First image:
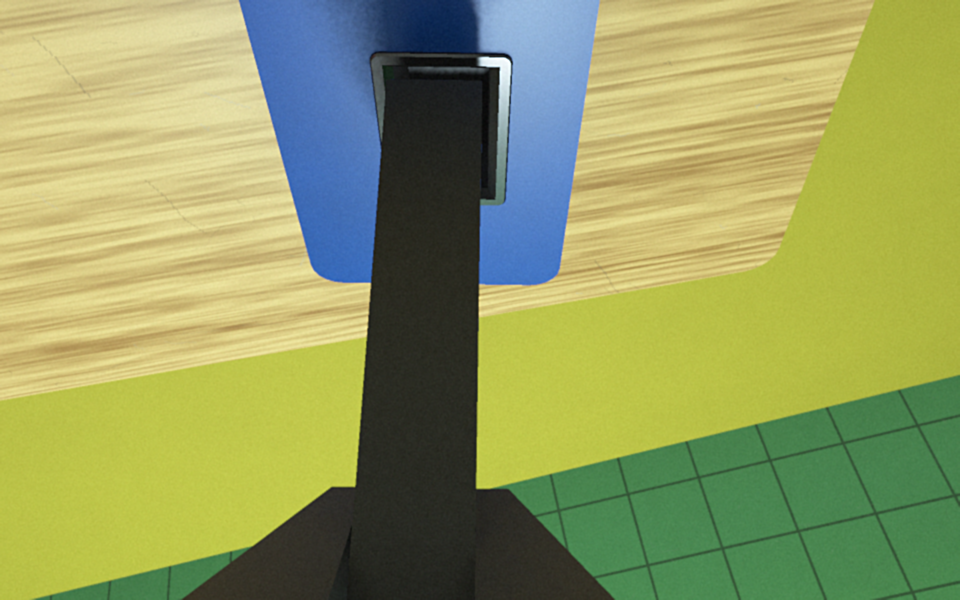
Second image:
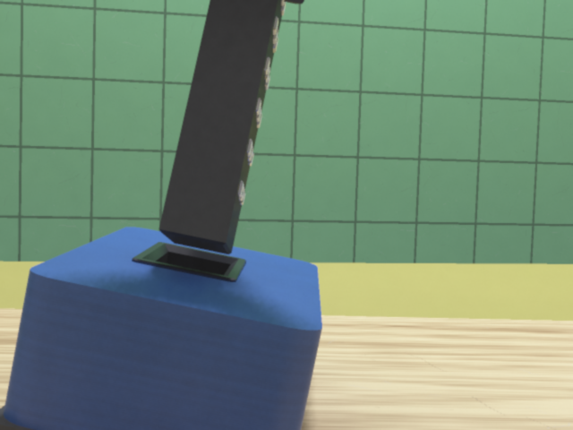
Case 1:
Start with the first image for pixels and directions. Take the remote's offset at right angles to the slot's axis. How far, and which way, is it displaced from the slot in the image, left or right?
1 mm left

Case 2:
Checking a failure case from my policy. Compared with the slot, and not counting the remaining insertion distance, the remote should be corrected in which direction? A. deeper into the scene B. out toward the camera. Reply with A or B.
A

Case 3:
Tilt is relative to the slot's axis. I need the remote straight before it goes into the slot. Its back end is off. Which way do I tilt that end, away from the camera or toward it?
Toward the camera.
